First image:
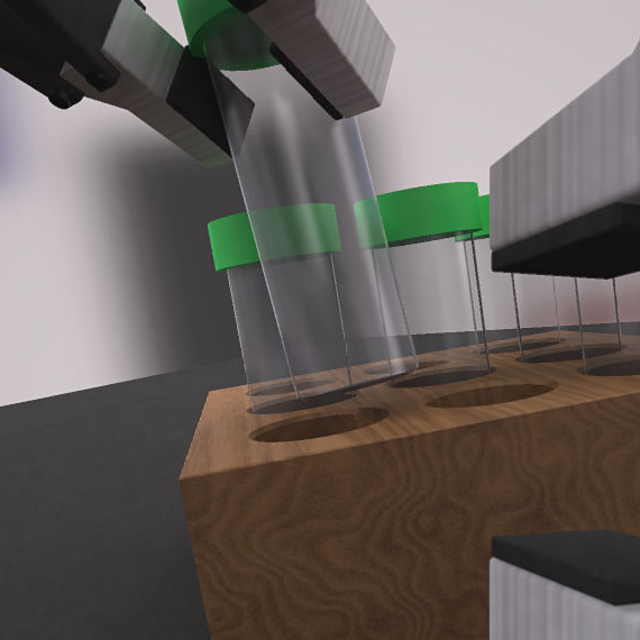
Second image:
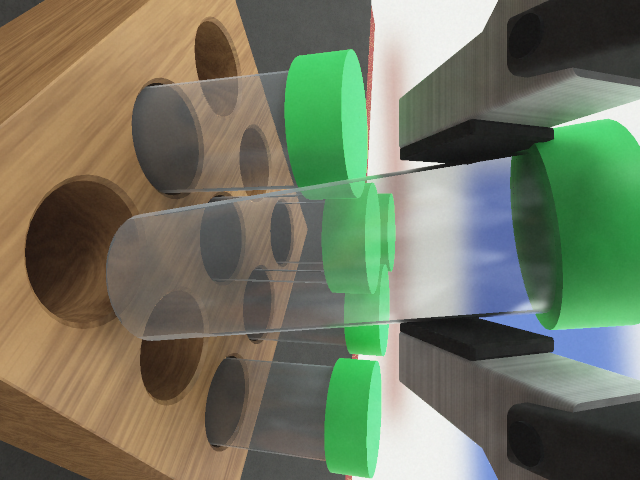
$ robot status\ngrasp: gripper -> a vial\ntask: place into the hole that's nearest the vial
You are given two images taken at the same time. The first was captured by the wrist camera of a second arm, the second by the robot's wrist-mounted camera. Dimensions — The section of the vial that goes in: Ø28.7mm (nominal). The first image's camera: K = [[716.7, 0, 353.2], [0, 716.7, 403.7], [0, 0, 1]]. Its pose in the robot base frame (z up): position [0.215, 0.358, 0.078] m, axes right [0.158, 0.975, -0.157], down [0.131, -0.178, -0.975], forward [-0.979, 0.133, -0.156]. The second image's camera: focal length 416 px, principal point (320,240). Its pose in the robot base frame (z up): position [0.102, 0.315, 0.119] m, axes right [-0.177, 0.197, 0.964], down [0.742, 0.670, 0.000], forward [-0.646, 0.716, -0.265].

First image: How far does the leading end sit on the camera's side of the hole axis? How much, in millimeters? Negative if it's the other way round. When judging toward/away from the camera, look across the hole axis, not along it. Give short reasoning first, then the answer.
The first image: leading end at (358,385), hole at (319,423)
The second image: leading end at (150,276), hole at (96,251)
Let g be the gap along the axis, d the offset away from the first image's camera, and s the offset to the right in the first image
s ≈ 10.3 mm
In the first image it looks 7.0 mm out along the axis: 0.98 g + 0.17 d - 0.01 s = 7.0
In the second image it looks 5.6 mm across the axis (down is positive): -0.69 d + 0.73 s = 5.6
Solving: g = 6.8 mm, d = 2.8 mm
Answer: -2.8

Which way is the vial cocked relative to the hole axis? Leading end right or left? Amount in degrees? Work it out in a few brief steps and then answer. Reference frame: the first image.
Leading end at (358,385)
50 mm back along its center line: (302,169)
If it were straight, that would be at (323,160)
The difference has a component of 21.5 px left
At about 4.54 px/mm, that's 21.5 / 4.54 = 4.7 mm
Its back end leans asin(4.7 / 50) = 5° that way, so its leading end points right
Answer: 5° right

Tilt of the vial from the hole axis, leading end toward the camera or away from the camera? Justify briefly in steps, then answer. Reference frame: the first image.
If it were straight, the vial would be seen about 82° from end-on
It's seen about 87° from end-on
Its back end leans 87 - 82 = 5° away from the camera, so its leading end points toward the camera
Answer: Toward
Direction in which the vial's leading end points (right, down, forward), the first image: [0.25, 0.96, 0.08]
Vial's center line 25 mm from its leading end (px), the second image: (250,264)
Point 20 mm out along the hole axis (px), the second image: (178,252)
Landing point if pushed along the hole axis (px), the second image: (125,275)
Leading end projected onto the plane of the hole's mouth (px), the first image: (363,414)
